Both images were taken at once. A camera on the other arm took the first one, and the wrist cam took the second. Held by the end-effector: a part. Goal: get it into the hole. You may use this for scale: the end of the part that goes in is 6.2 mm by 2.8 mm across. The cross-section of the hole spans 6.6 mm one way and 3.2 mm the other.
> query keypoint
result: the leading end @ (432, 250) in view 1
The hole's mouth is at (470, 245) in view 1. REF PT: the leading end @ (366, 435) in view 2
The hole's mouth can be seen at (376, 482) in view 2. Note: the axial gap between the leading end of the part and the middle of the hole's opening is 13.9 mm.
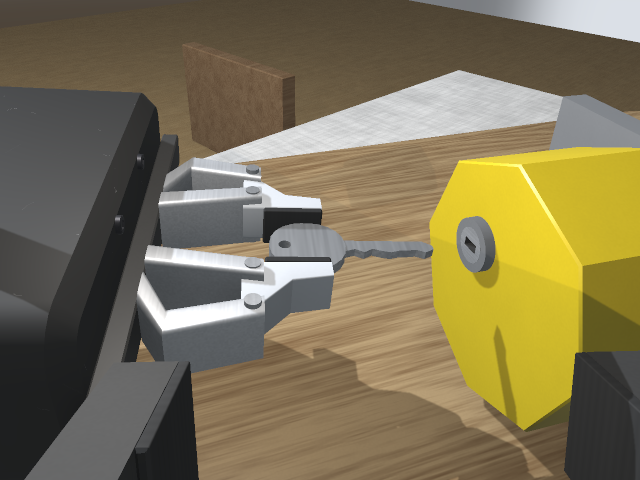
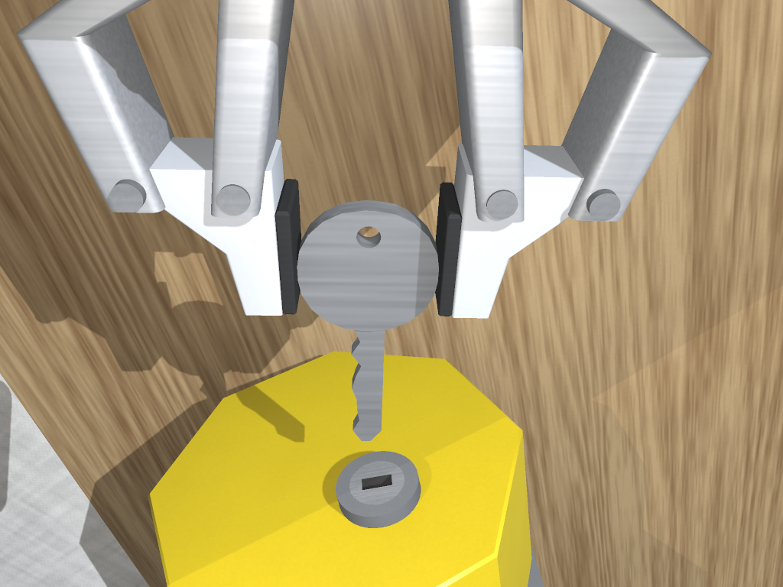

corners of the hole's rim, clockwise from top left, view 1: (466, 235), (476, 246), (474, 254), (464, 243)
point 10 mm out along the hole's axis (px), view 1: (442, 249)
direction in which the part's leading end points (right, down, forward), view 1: [0.99, 0.01, 0.13]
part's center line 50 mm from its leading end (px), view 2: (369, 220)
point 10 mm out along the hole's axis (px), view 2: (368, 449)
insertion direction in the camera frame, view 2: [0.16, 0.84, 0.51]
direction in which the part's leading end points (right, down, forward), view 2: [-0.03, 0.83, 0.56]
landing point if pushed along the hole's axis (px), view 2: (377, 482)
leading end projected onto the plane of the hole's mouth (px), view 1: (470, 244)
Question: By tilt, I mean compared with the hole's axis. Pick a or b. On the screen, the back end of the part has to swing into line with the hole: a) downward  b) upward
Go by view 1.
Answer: a
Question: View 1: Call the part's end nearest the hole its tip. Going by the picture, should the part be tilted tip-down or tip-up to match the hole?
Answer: tip-up
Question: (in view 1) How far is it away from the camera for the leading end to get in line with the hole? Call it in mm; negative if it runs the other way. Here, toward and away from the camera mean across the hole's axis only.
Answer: -0.1
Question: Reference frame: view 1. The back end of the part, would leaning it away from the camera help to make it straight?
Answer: No
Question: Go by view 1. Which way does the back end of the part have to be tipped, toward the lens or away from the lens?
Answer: Toward the lens
